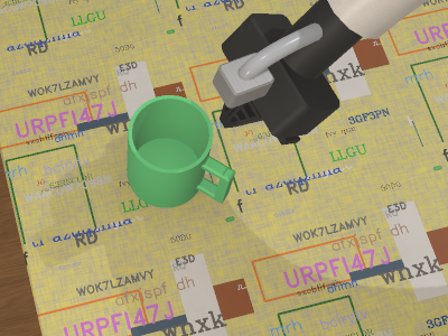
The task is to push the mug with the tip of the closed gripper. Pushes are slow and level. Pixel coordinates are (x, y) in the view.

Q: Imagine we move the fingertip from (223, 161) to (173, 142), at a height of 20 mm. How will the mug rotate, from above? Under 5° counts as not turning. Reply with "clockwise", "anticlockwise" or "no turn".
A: anticlockwise
